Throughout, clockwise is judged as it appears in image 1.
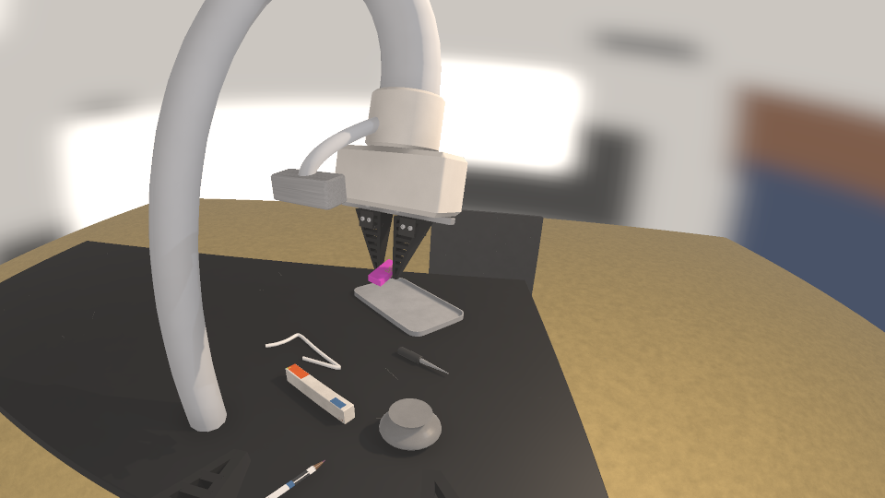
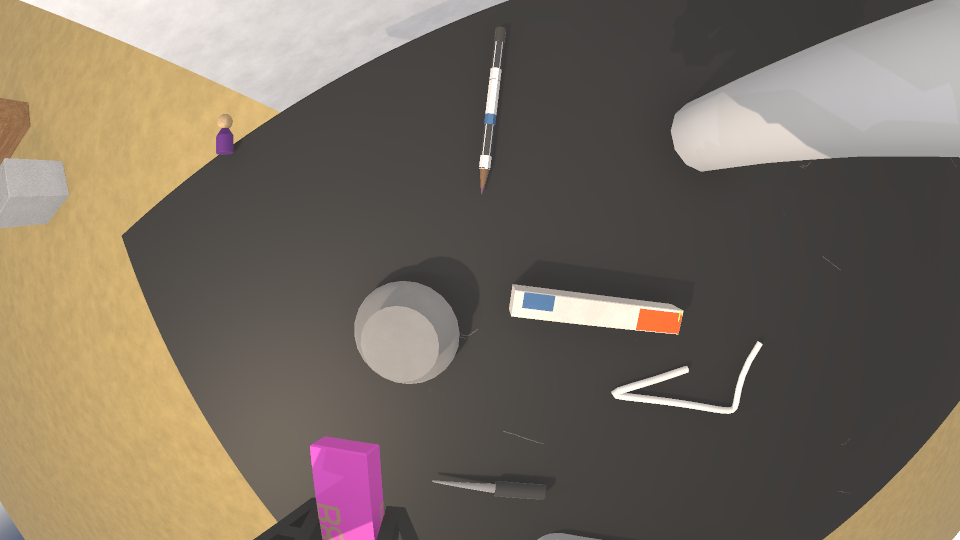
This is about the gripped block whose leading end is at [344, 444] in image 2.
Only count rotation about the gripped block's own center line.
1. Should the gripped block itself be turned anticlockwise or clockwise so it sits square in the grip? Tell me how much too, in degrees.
Anticlockwise, 10°
